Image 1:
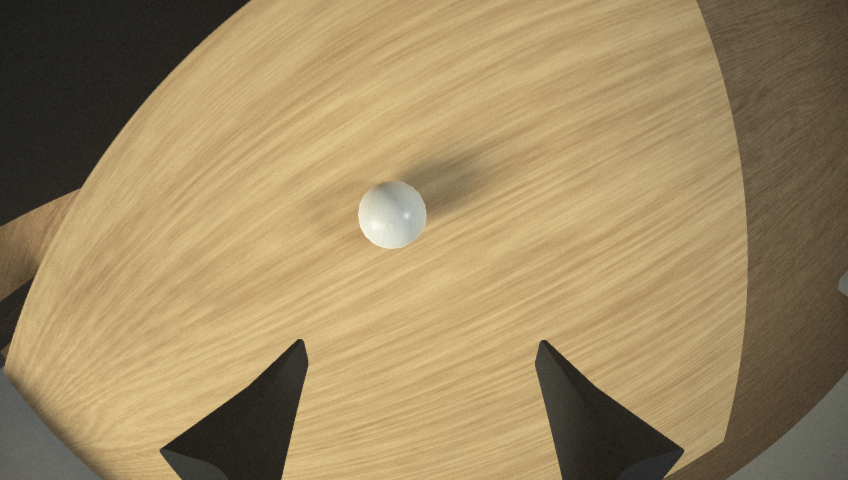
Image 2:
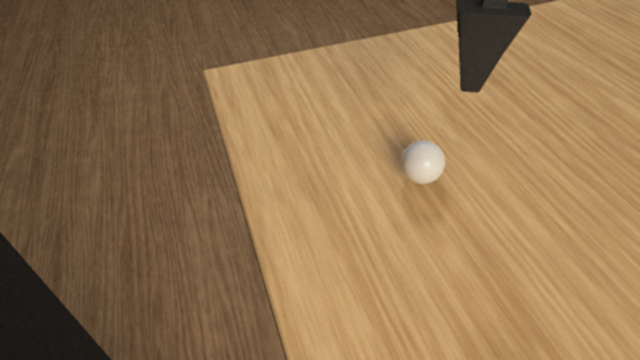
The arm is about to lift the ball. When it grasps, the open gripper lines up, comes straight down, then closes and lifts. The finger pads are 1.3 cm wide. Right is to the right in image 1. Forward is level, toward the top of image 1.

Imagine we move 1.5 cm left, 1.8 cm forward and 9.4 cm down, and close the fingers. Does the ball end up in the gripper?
Yes.
